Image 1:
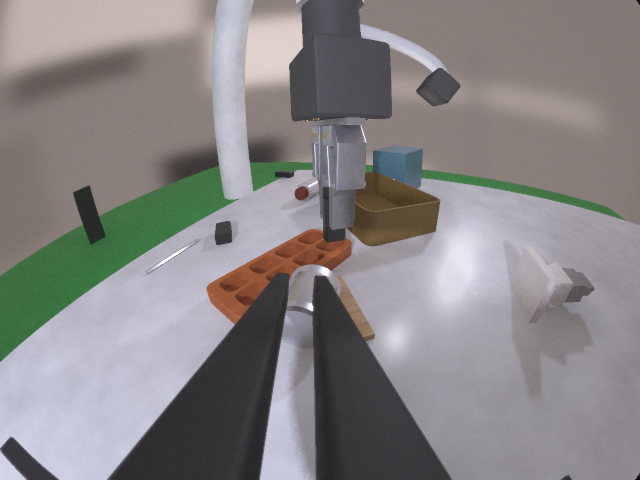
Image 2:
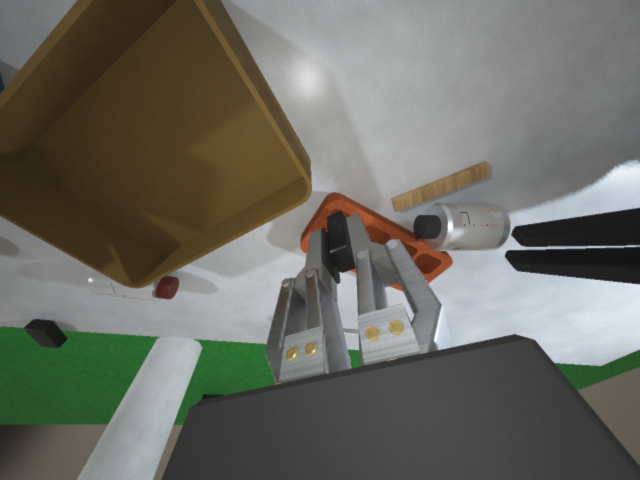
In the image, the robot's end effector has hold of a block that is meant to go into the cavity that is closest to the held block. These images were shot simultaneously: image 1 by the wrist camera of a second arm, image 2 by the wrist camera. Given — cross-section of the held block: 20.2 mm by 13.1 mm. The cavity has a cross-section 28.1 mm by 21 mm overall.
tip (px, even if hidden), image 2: [339, 223]
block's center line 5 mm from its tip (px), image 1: [334, 234]
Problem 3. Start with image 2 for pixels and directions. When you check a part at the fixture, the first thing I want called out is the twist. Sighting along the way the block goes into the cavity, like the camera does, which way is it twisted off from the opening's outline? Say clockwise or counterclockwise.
clockwise
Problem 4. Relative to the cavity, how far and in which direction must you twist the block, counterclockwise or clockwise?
Twist it 33° counterclockwise.
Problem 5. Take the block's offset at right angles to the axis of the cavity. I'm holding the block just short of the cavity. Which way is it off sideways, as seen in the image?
Left.
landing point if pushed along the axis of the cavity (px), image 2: [338, 220]
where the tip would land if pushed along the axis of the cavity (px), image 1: [334, 242]
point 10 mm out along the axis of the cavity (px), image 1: [329, 234]
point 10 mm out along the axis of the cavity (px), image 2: [343, 231]
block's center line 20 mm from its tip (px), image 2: [341, 238]
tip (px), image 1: [334, 238]
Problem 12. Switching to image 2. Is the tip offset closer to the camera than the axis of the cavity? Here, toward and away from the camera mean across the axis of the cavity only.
yes
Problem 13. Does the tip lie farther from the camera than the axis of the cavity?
no
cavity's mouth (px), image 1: [330, 243]
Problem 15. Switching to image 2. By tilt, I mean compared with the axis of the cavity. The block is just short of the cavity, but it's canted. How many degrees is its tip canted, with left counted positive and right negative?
-2°
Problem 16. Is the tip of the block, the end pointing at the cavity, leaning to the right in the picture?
Yes
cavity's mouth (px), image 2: [341, 224]
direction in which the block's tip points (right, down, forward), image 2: [0.00, -0.60, 0.80]
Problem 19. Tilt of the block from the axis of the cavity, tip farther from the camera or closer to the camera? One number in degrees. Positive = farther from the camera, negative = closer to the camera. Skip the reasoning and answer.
+2
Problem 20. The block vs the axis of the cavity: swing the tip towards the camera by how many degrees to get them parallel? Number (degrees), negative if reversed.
+2
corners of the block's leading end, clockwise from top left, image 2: [326, 216], [341, 210], [350, 229], [337, 235]
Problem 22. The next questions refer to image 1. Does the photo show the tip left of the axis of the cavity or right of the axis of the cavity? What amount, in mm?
4.1 mm right
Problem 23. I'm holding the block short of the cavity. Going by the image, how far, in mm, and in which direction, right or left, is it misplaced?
4.1 mm, right
